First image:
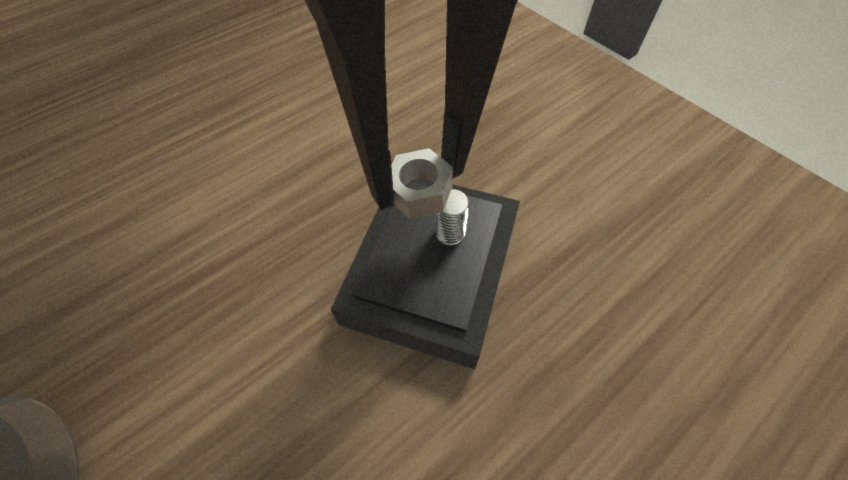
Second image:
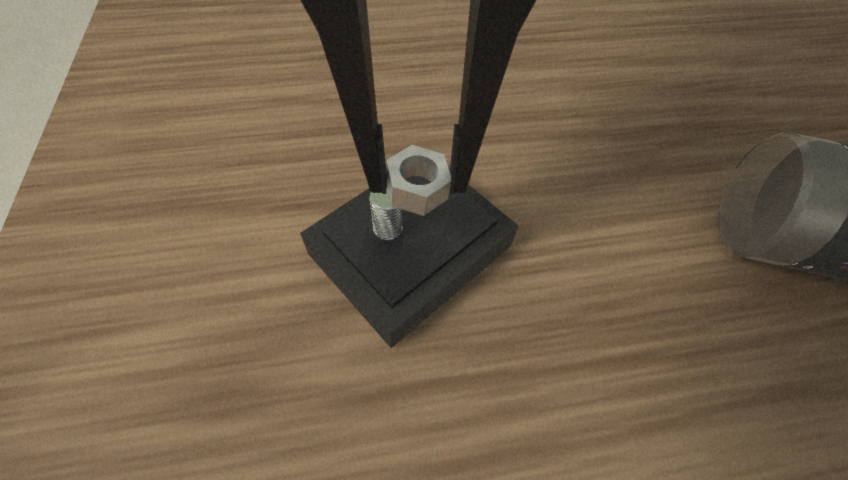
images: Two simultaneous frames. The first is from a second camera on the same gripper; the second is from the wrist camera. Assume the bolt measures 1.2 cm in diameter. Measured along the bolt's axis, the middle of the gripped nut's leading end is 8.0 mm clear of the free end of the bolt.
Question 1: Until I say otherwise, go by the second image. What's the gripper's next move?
Tilt the gripped nut's top 3° to the left, pivoting on its leading end. Shift the gripped nut 10.8 mm to the left and 3.9 mm further from the camera. Then guide it straight on.

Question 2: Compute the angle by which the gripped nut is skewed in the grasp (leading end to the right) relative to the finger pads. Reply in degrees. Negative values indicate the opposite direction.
-5
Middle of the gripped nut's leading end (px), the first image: (420, 193)
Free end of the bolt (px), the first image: (452, 201)
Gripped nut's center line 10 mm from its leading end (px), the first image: (418, 174)
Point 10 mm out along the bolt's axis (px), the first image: (453, 183)
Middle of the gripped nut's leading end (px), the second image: (416, 189)
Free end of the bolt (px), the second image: (385, 195)
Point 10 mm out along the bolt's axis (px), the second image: (384, 177)
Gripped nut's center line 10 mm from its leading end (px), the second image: (419, 170)
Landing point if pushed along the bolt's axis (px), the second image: (415, 204)
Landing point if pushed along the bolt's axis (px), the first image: (421, 206)

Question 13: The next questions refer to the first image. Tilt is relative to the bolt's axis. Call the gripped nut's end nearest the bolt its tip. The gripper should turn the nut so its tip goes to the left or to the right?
So the tip goes to the left.

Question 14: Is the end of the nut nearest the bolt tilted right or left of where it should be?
right
